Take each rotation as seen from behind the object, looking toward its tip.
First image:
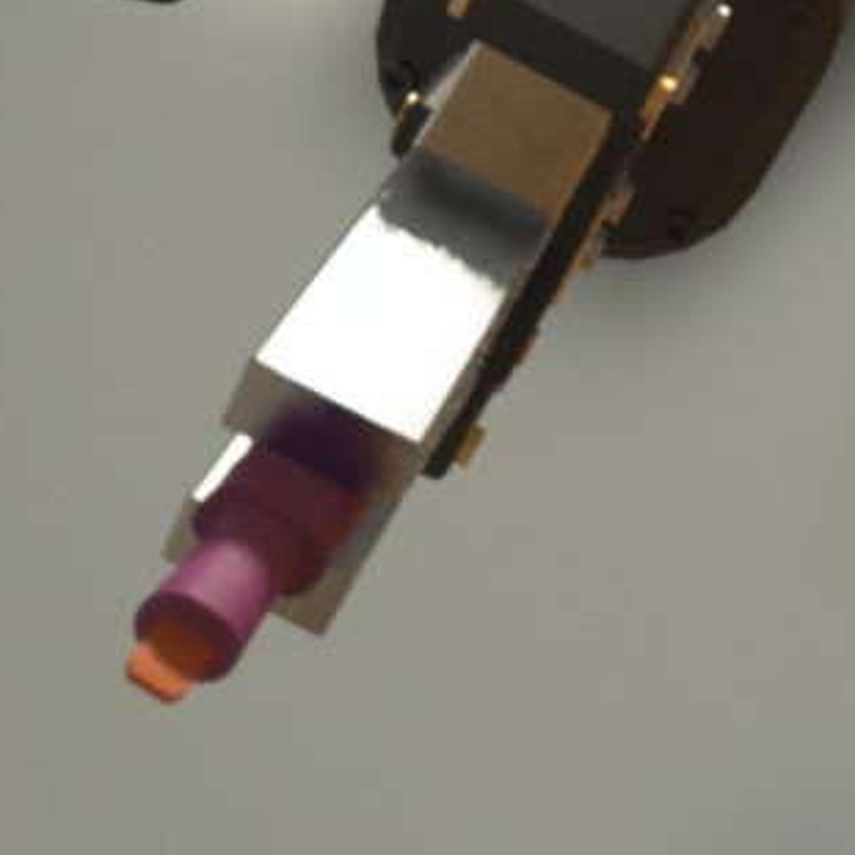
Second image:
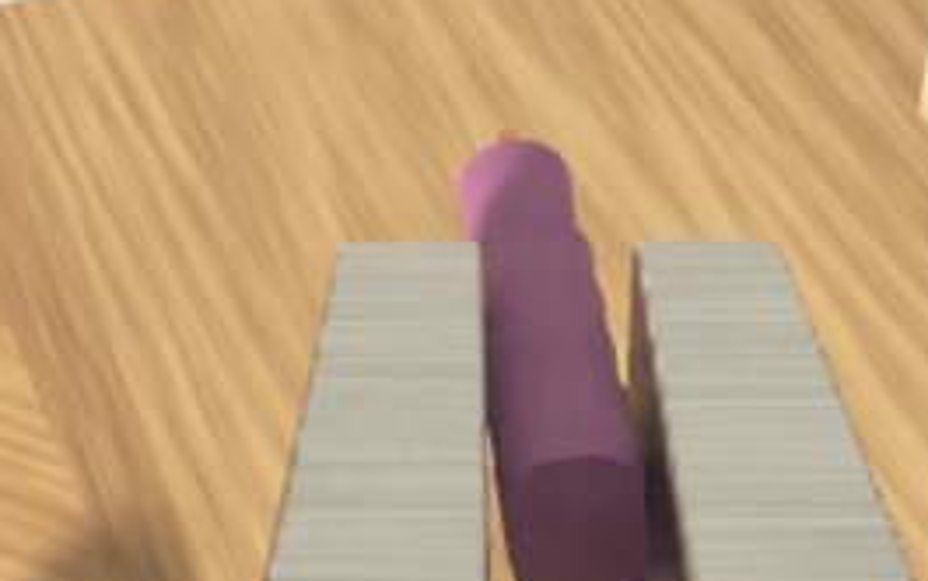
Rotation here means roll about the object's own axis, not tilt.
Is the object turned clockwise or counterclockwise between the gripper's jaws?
Counterclockwise
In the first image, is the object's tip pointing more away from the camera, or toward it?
Toward
